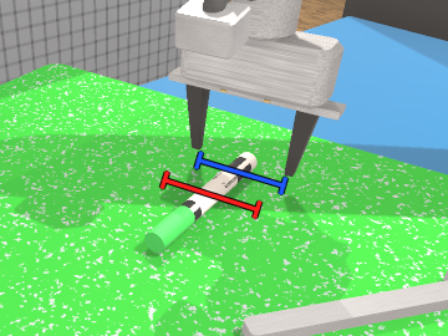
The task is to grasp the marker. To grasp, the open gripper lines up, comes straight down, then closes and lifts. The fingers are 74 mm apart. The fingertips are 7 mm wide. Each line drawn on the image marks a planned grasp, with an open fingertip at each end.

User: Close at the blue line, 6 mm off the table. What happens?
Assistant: It's held firmly, and lifts cleanly.
